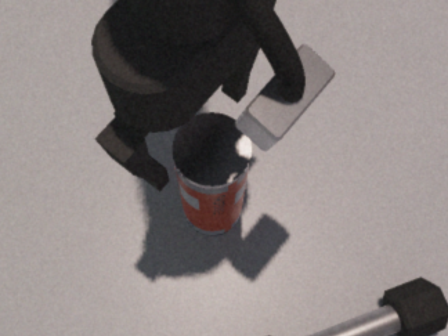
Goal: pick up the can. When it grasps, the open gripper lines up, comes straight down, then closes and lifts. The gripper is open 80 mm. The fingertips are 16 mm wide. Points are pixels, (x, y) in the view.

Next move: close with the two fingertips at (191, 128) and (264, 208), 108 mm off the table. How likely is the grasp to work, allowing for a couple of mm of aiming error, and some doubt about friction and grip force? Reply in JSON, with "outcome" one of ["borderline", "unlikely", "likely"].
{"outcome": "likely"}
